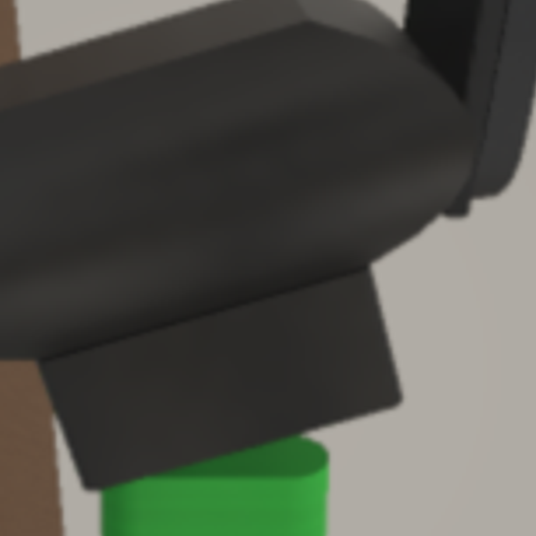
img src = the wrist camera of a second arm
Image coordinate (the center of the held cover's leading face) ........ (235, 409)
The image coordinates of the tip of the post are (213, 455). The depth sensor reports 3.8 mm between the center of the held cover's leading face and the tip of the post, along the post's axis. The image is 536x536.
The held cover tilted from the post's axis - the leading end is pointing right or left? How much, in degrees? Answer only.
right, 15°
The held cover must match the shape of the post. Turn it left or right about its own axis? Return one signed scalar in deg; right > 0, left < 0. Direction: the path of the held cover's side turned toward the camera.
-5
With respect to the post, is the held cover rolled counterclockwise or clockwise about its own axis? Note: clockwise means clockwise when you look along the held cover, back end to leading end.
counterclockwise
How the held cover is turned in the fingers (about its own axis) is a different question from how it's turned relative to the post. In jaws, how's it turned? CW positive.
+13°
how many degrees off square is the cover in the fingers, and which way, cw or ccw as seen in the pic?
13° cw
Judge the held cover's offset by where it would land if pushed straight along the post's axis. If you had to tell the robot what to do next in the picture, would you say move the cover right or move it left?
I'd say move it left.
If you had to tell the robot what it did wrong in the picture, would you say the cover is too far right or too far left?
I'd say it's too far right.
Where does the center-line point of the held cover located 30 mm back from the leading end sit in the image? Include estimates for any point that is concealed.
(136, 85)
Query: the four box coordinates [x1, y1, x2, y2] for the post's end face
[98, 433, 329, 479]
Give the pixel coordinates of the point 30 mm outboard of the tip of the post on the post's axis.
(213, 123)
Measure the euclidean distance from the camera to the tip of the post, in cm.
12.9 cm
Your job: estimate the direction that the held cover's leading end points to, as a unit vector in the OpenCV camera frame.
[0.26, 0.86, 0.44]
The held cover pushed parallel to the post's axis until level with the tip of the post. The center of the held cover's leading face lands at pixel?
(235, 446)
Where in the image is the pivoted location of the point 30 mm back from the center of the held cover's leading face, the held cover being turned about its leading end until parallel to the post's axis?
(238, 70)
